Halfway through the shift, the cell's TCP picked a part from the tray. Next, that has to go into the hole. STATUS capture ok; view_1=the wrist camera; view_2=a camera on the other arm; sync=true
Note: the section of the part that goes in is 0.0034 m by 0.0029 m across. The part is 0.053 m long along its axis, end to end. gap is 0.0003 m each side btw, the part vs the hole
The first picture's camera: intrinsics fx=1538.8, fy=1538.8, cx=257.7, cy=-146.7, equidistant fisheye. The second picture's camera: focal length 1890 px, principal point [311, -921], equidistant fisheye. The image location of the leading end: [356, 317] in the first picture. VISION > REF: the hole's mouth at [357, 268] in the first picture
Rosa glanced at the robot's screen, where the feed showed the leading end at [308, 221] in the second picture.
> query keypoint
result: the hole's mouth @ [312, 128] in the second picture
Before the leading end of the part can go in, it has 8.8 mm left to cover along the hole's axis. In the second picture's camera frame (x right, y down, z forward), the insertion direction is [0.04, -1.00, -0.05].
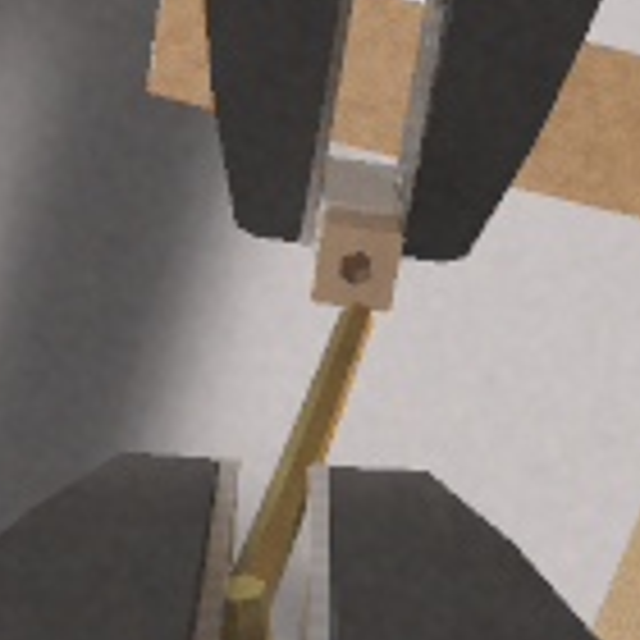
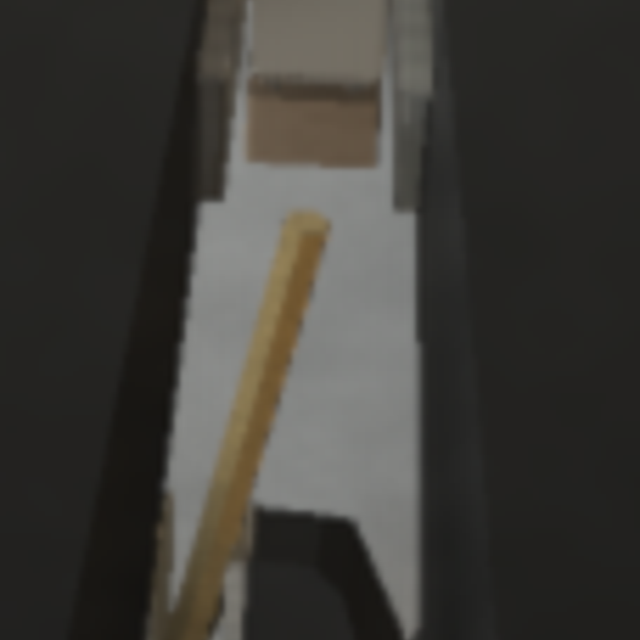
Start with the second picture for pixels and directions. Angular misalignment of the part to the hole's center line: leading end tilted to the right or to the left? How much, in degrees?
right, 9°

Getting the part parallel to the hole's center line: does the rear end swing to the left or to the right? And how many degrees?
right, 9°

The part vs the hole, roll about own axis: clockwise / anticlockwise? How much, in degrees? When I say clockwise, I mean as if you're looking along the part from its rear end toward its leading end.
Can't tell exactly from this view: probably between 7° anticlockwise and 42° anticlockwise. A closer look or another angle would help.
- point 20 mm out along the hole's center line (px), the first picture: [361, 353]
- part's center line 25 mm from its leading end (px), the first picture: [312, 433]
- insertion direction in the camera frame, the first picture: [0.04, -0.12, 0.99]
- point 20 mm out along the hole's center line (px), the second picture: [300, 353]
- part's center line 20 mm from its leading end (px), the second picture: [250, 422]
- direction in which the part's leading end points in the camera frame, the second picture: [0.20, -0.98, -0.05]
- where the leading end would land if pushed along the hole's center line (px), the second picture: [314, 116]
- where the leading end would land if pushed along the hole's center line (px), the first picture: [355, 281]

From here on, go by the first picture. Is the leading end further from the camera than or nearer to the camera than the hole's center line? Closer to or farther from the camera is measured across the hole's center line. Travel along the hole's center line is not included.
further

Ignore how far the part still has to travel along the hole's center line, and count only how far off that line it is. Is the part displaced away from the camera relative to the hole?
Yes
